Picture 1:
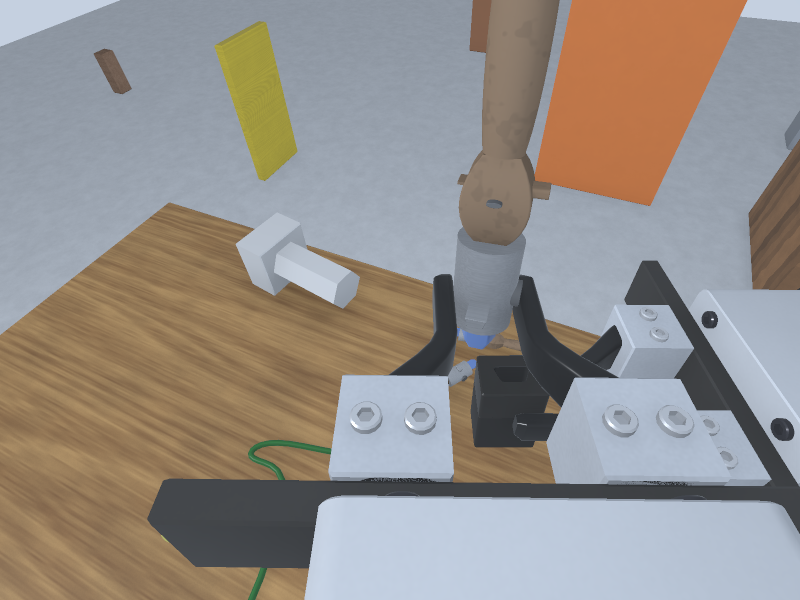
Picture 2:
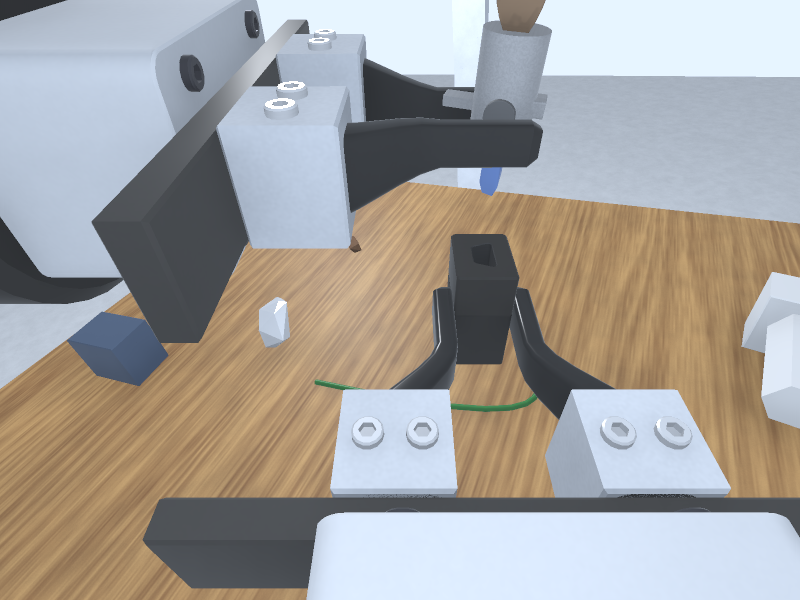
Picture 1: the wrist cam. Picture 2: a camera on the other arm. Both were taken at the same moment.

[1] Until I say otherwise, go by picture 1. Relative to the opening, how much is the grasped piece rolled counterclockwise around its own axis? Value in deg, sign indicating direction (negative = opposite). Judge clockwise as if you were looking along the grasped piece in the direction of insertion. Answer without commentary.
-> -16
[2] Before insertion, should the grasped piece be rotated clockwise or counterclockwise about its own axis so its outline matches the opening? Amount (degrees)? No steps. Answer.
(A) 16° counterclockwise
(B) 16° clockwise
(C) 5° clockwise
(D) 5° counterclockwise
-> A
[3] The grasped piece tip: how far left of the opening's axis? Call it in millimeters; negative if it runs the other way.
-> 10
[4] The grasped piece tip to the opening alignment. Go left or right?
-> right
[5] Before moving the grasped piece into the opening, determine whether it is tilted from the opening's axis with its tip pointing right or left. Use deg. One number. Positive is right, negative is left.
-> -1
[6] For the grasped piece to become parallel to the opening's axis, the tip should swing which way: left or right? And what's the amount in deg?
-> right, 1°
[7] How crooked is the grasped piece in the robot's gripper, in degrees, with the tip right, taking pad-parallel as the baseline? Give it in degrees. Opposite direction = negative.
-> 0
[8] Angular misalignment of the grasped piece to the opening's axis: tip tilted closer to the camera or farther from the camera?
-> closer
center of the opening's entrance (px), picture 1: [512, 373]
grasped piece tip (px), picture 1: [476, 344]
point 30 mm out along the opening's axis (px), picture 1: [530, 287]
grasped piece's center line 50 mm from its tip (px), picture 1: [504, 143]
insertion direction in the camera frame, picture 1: [0.03, 0.72, 0.69]
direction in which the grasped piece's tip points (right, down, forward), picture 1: [0.00, 0.75, 0.66]
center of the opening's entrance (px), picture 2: [483, 254]
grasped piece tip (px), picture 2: [488, 189]
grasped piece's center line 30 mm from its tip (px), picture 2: [516, 34]
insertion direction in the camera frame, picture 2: [0.00, 0.76, 0.65]
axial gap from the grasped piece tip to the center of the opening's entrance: 10 mm
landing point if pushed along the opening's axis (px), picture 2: [483, 230]
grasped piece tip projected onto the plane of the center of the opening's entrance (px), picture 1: [473, 370]
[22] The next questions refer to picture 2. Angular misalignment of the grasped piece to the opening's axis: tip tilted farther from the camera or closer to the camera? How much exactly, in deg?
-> farther, 1°
